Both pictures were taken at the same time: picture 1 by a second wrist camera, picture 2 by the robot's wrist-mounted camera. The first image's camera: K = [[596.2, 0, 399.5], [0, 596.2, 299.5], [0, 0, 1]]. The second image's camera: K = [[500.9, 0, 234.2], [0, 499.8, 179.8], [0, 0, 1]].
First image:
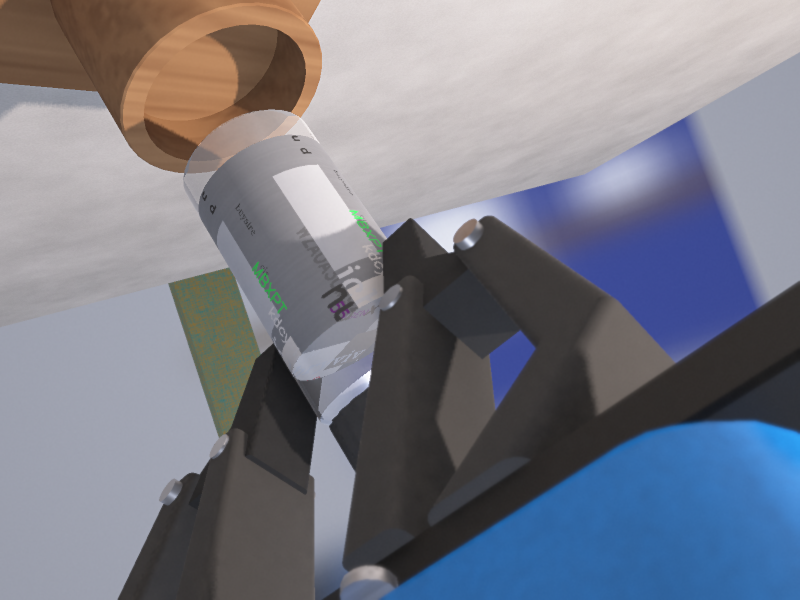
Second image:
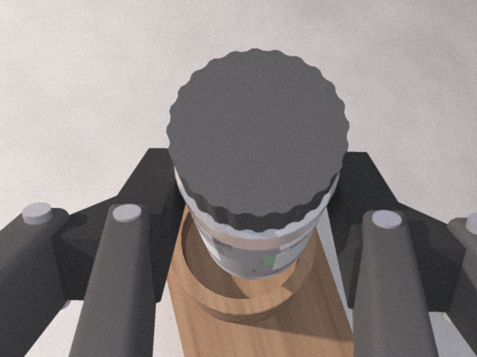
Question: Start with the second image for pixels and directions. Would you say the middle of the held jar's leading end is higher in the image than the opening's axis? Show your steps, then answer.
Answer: Leading end at (255, 229), opening at (241, 237)
Gap along the axis ≈ 15.1 mm
Pushed straight in, it lands at (254, 240)
Its miss has a component of 3.2 px toward the bottom of the picture
Scale that way ≈ 2.88 px/mm
Offset = 3.2 / 2.88 = 1.1 mm
Answer: no
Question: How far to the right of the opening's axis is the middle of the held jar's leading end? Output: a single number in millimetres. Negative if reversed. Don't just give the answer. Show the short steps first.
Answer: Leading end at (255, 229), opening at (241, 237)
Gap along the axis ≈ 15.1 mm
Pushed straight in, it lands at (254, 240)
Its miss has a component of 12.6 px to the right
Scale that way ≈ 2.95 px/mm
Offset = 12.6 / 2.95 = 4.3 mm
Answer: 4.3
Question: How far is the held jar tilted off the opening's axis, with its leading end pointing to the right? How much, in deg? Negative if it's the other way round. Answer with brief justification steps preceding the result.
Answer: Leading end at (255, 229)
50 mm back along its center line: (256, 178)
If it were straight, that would be at (260, 170)
The difference has a component of 4.0 px to the left
At about 4.64 px/mm, that's 4.0 / 4.64 = 0.9 mm
Its tail end leans asin(0.9 / 50) = 1° that way, so its leading end points to the right
Answer: 1
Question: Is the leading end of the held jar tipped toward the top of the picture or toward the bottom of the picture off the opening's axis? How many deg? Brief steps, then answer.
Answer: Leading end at (255, 229)
50 mm back along its center line: (256, 178)
If it were straight, that would be at (260, 170)
The difference has a component of 7.5 px toward the bottom of the picture
At about 4.32 px/mm, that's 7.5 / 4.32 = 1.7 mm
Its tail end leans asin(1.7 / 50) = 2° that way, so its leading end points toward the top of the picture
Answer: 2 degrees up
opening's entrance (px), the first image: (230, 99)
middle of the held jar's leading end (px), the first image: (246, 157)
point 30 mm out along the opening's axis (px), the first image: (292, 194)
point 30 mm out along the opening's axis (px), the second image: (241, 212)
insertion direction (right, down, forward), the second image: [0.02, 0.35, 0.94]
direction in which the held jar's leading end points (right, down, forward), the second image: [0.03, 0.31, 0.95]
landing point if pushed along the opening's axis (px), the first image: (216, 111)
